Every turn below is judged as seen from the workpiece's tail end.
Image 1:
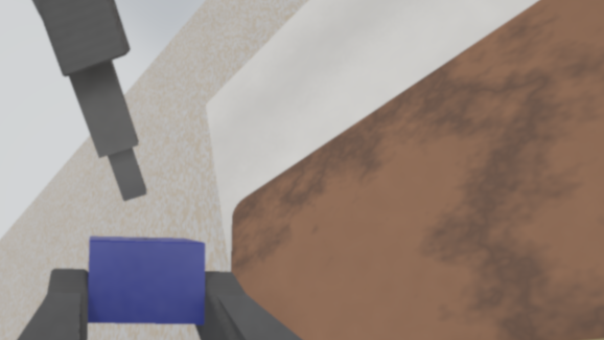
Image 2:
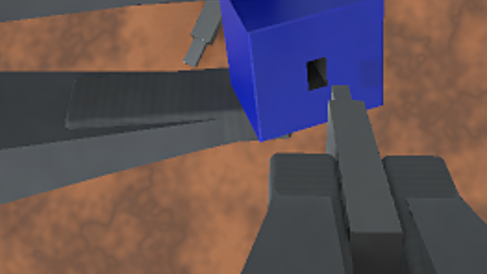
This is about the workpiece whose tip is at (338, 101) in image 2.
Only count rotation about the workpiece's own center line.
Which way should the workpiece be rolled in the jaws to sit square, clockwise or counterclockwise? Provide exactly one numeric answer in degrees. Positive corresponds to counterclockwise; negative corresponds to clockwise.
0
